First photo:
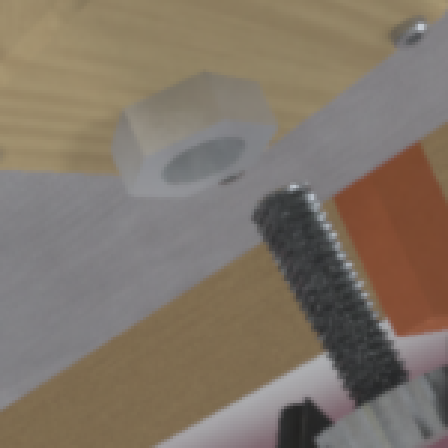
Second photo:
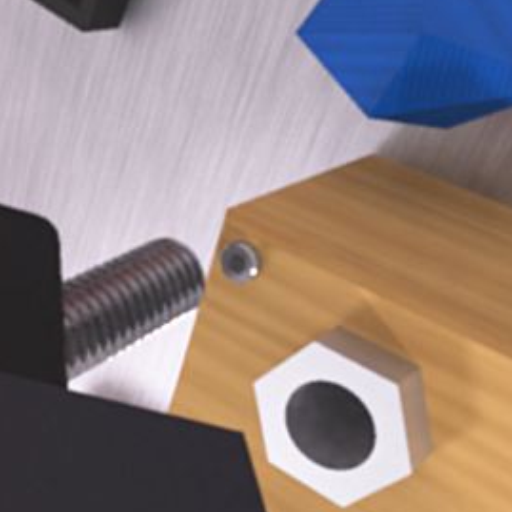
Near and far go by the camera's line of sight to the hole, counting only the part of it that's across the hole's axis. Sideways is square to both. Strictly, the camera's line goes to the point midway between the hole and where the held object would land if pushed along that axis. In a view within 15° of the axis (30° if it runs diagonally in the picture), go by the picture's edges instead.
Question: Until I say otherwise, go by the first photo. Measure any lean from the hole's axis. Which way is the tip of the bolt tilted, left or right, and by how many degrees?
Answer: Left, 4 degrees
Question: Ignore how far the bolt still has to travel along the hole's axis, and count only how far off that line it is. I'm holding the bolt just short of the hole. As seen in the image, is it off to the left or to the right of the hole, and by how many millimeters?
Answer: To the right, 8.1 mm
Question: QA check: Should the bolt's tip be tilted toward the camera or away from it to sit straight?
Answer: The tip should be tilted 2° toward the camera.
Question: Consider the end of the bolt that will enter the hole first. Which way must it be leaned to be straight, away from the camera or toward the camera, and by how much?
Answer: Toward the camera, 2°
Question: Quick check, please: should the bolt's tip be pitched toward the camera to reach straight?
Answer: Yes
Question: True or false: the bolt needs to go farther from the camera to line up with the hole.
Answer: False
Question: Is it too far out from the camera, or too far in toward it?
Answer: Too far out from the camera, 28.4 mm.
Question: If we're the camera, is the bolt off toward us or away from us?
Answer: away from us
